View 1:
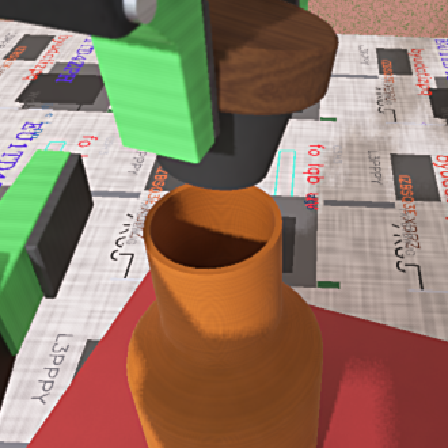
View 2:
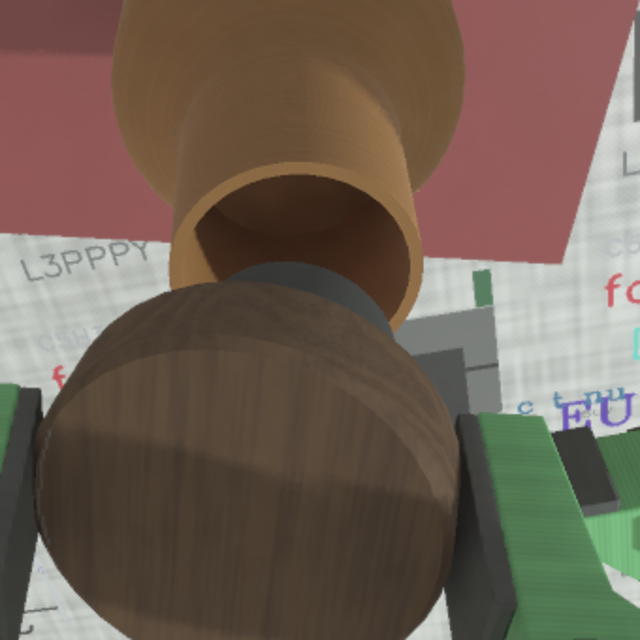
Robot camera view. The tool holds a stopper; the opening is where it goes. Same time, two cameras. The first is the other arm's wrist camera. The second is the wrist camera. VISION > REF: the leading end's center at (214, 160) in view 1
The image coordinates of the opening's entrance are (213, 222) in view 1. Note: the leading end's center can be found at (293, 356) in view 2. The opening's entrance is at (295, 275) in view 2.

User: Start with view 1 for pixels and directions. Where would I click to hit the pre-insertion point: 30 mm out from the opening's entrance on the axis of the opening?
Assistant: (202, 119)
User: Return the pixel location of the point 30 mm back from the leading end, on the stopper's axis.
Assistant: (233, 29)
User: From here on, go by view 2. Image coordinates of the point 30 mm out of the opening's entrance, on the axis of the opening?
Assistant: (302, 428)
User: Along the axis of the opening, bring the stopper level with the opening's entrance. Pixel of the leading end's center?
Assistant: (289, 266)
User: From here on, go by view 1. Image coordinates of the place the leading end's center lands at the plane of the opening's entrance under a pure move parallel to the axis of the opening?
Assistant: (219, 221)
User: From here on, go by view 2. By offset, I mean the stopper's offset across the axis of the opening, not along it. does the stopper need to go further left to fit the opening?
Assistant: no
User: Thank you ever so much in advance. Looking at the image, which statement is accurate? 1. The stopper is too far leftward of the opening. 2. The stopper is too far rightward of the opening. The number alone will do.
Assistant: 1
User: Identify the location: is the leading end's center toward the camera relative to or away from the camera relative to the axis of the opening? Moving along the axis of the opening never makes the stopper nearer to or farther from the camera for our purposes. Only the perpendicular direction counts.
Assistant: toward
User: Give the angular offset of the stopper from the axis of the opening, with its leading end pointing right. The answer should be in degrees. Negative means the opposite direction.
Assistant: 11
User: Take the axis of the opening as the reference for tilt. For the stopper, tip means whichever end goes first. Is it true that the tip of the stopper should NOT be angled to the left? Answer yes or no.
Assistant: no
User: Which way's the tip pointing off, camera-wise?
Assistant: Away from the camera.
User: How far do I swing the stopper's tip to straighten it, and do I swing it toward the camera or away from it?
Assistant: 9°, toward the camera
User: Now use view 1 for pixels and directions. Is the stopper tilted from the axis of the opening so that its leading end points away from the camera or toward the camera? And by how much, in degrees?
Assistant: toward, 7°
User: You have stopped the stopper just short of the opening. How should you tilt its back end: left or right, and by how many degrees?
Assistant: Left, 12°
